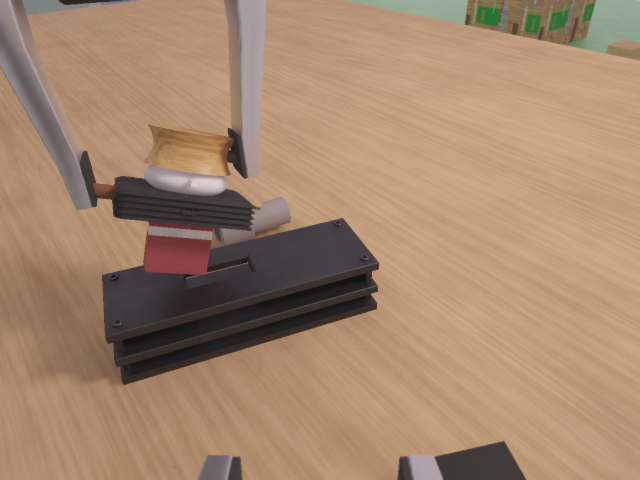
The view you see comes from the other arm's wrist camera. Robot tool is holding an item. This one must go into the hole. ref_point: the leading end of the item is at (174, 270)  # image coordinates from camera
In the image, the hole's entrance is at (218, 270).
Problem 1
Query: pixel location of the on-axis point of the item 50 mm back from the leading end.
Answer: (189, 163)
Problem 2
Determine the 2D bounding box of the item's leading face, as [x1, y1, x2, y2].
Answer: [144, 265, 204, 275]
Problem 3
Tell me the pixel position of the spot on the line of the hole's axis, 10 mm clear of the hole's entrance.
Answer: (215, 254)
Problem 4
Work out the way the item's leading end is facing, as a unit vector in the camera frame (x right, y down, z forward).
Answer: [-0.19, 0.95, 0.23]
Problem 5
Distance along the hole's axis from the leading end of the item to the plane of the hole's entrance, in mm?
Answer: 6 mm
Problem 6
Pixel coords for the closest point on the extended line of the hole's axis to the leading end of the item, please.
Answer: (216, 260)
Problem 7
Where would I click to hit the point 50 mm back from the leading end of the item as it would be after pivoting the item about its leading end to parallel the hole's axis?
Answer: (150, 173)
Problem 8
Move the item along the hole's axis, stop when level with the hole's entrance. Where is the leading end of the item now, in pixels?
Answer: (177, 280)
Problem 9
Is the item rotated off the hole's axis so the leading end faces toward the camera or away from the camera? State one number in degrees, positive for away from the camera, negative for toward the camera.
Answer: -17
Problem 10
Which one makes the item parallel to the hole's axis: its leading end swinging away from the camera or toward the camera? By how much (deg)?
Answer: away, 17°
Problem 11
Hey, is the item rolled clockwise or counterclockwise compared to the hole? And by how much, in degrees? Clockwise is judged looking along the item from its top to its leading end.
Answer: 0°
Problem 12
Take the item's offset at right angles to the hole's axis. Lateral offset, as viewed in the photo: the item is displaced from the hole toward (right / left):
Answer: Left
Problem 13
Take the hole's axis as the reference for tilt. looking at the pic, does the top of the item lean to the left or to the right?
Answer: right
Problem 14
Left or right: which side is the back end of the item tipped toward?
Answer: Right
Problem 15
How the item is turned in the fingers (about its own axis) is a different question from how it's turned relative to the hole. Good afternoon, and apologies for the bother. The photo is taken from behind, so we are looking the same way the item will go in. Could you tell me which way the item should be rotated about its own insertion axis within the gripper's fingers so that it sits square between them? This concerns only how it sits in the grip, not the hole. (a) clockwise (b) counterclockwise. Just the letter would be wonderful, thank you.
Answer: a
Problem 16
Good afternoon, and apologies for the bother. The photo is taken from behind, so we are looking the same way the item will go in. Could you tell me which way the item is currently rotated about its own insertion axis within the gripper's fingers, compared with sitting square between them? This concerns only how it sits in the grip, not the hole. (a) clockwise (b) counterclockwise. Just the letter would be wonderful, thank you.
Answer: b
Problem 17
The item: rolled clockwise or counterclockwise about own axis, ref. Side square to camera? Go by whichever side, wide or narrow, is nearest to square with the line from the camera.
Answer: counterclockwise
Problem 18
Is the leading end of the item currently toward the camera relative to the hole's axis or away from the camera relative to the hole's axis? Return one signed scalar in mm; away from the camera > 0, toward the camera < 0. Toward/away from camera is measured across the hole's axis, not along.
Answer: -1
